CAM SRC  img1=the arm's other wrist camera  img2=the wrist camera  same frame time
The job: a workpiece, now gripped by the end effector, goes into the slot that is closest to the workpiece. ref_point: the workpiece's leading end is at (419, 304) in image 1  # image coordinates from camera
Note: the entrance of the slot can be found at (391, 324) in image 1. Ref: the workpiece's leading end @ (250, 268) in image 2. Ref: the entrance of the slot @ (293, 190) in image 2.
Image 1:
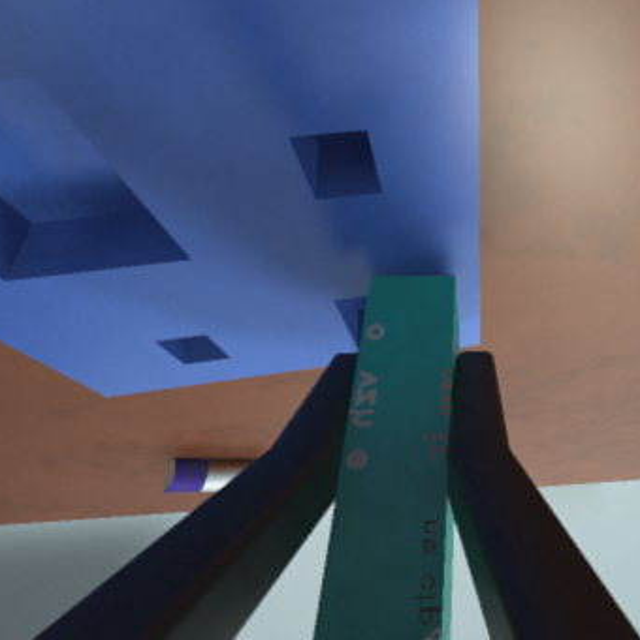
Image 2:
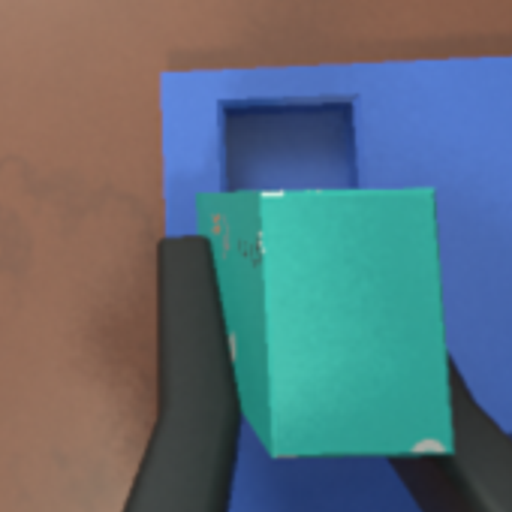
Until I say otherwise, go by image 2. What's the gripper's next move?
Swing the workpiece's rear end 8° to the left and 3° toward the top of the picture, pivoting on its tip. Shift the workpiece 8 mm to the right and 13 mm toward the top of the picture. Then guide it straight in.
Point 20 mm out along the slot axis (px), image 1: (394, 407)
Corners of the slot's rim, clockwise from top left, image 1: (331, 302), (432, 290), (440, 341), (357, 352)
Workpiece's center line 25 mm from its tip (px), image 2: (282, 284)
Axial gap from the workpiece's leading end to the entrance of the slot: 2 mm
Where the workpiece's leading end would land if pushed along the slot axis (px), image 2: (250, 268)
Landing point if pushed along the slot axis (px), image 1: (418, 296)
